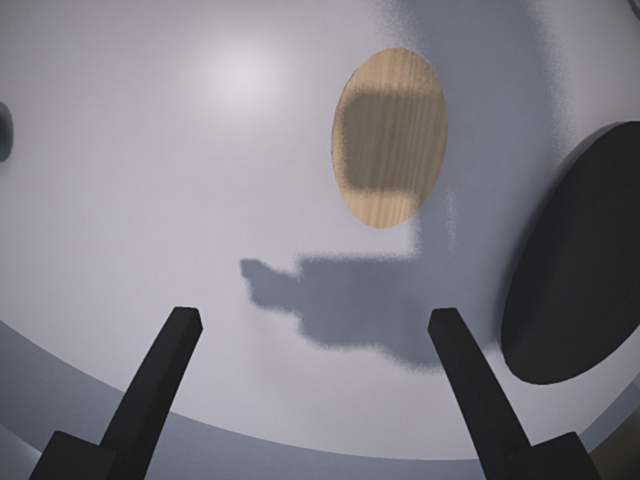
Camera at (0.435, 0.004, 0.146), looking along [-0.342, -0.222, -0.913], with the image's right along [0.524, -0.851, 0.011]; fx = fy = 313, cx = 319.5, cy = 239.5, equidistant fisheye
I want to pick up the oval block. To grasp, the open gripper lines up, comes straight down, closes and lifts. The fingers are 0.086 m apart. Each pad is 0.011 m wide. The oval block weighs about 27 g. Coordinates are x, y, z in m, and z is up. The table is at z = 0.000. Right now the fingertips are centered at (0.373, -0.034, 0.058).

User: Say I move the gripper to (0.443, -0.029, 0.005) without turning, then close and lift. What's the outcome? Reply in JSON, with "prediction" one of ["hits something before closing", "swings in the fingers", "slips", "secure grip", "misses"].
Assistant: {"prediction": "secure grip"}
